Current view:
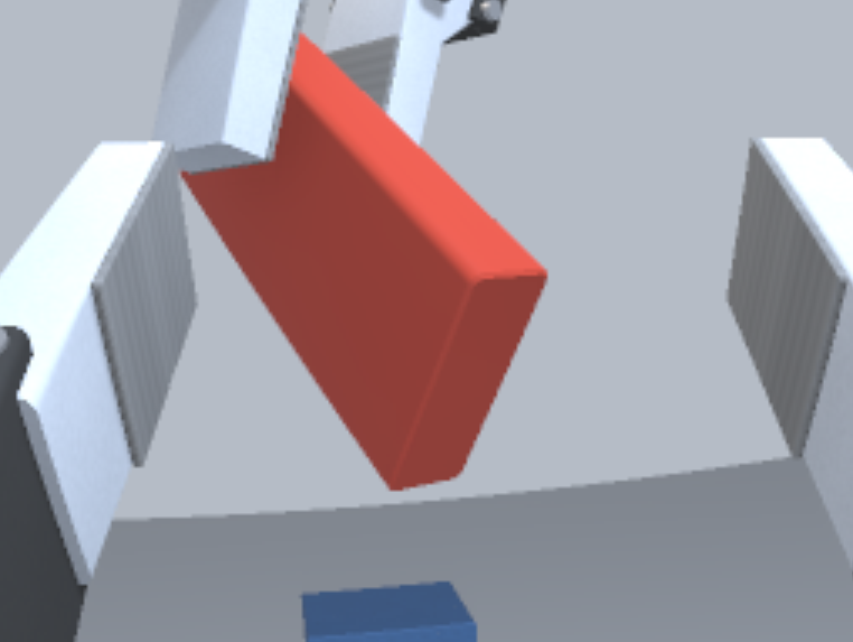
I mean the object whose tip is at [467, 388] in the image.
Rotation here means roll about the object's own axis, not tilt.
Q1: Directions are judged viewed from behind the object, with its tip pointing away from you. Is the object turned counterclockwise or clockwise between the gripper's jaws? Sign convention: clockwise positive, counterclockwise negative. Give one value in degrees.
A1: +19.6

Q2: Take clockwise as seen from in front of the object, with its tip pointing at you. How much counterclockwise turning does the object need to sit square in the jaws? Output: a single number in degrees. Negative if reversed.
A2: -19.6

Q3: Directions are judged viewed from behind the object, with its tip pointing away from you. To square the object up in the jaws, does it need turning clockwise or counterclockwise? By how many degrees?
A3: 19.6° counterclockwise

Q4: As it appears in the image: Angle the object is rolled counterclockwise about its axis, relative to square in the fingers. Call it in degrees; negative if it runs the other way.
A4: +19.6

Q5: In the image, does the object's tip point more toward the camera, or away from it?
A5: toward
